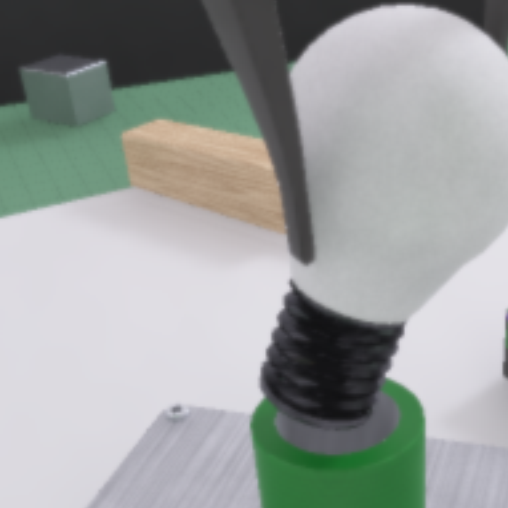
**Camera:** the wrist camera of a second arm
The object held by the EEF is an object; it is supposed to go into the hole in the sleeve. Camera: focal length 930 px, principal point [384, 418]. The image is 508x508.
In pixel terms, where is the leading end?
[314, 397]
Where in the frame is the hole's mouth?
[337, 416]
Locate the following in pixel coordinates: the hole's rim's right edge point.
[399, 411]
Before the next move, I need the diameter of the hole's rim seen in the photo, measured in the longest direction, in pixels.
124
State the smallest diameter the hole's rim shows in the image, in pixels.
71
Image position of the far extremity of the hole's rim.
[334, 382]
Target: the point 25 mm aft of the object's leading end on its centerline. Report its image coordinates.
[351, 295]
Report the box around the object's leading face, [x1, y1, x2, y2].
[261, 368, 366, 430]
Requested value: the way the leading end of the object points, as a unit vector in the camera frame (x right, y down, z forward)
[-0.33, 0.82, 0.47]
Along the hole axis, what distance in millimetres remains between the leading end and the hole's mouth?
6.5 mm
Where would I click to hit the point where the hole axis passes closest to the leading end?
[336, 391]
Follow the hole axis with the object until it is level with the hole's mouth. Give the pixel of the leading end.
[316, 422]
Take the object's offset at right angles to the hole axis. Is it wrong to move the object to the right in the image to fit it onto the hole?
No
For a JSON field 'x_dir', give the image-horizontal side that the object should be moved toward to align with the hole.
right
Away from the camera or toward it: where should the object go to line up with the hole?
Away from it
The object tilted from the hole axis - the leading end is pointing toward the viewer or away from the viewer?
Toward
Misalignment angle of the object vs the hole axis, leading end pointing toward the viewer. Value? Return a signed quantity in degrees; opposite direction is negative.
+3
